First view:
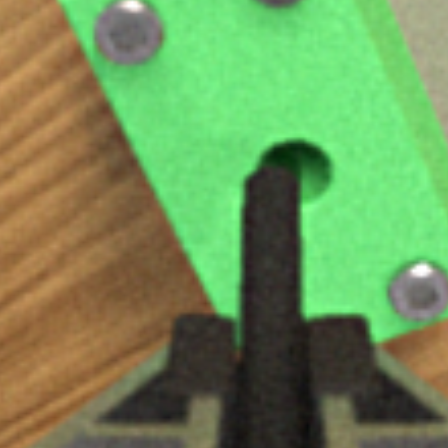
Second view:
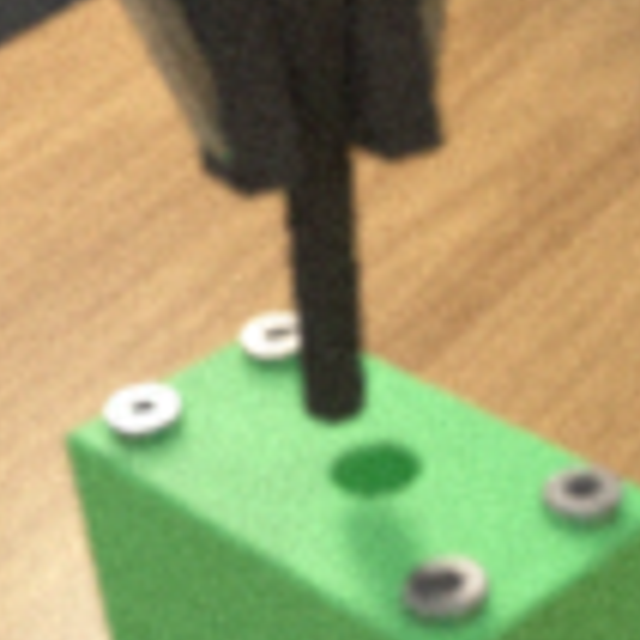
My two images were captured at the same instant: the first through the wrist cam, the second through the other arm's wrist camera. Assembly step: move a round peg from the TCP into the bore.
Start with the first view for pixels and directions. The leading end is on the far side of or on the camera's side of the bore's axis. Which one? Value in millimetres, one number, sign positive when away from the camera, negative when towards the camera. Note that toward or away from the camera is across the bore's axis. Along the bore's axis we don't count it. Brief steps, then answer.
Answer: The first view: leading end at (271, 189), bore at (294, 175)
The second view: leading end at (334, 403), bore at (375, 468)
Let g be the gap along the axis, d the offset away from the first view's camera, and s the offset to the right in the first view
s ≈ -2.3 mm
In the first view it looks 1.3 mm out along the axis: 0.48 g + 0.88 d + 0.01 s = 1.3
In the second view it looks 5.9 mm out along the axis: 0.82 g - 0.55 d + 0.16 s = 5.9
Solving: g = 6.3 mm, d = -2.0 mm
Answer: -2.0

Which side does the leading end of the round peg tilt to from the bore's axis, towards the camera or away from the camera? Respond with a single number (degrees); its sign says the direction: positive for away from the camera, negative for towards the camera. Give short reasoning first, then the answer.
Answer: If it were straight, the round peg would be seen about 29° from end-on
It's seen about 38° from end-on
Its tail end leans 38 - 29 = 9° away from the camera, so its leading end points towards the camera
Answer: -9

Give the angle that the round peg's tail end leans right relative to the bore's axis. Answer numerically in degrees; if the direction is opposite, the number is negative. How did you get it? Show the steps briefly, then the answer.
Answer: Leading end at (271, 189)
30 mm back along its center line: (271, 414)
If it were straight, that would be at (269, 369)
The difference has a component of 1.4 px right
At about 12.49 px/mm, that's 1.4 / 12.49 = 0.1 mm
Its tail end leans asin(0.1 / 30) = 0° that way
Answer: 0

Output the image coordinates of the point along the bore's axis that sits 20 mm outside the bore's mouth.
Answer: (296, 280)

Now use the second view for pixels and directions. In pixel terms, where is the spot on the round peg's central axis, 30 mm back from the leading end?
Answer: (312, 100)

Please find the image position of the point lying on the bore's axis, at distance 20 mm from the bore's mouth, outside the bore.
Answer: (349, 263)

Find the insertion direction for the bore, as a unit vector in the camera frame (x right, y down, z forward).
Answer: [0.08, 0.84, 0.53]

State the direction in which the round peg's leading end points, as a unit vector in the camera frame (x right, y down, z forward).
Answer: [0.02, 0.75, 0.66]

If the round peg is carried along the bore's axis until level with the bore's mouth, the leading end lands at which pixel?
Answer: (343, 465)

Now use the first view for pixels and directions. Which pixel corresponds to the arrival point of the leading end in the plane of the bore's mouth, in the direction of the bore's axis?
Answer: (271, 159)
